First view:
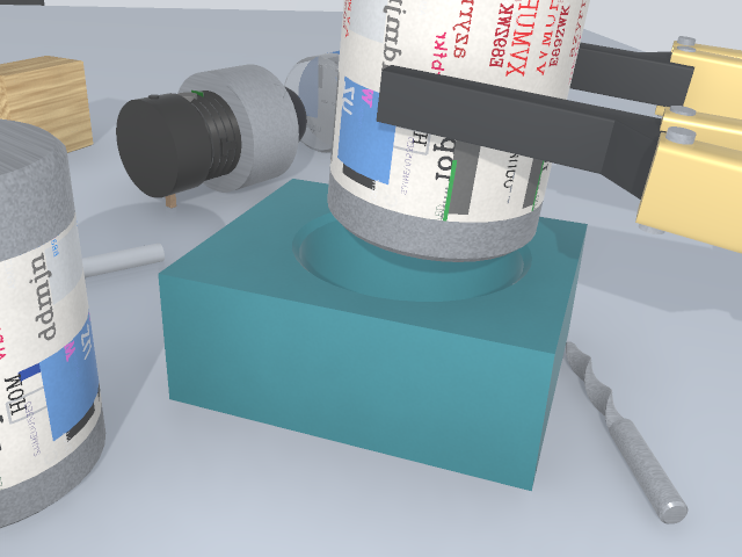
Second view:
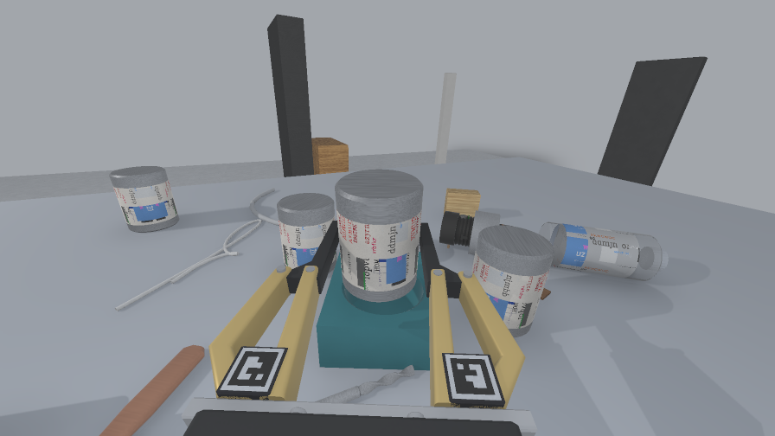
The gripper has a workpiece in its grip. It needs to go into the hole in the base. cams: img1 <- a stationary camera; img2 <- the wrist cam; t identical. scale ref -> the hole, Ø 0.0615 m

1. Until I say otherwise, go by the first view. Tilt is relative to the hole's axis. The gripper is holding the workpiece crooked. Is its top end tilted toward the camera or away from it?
toward
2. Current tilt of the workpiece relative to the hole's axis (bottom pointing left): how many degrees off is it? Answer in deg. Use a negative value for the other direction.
4
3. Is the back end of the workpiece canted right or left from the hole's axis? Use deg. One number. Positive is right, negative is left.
4
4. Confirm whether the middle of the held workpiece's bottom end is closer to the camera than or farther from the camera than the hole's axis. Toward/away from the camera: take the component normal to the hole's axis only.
Closer
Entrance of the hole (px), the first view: [411, 245]
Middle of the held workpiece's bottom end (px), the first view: [430, 216]
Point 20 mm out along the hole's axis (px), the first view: [416, 176]
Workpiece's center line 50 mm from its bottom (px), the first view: [461, 19]
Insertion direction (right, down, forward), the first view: [-0.04, 0.90, 0.44]
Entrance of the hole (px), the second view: [384, 284]
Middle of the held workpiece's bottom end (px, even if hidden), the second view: [379, 277]
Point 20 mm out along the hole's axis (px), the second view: [384, 263]
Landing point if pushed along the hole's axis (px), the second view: [379, 289]
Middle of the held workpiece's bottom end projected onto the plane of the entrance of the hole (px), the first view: [427, 254]
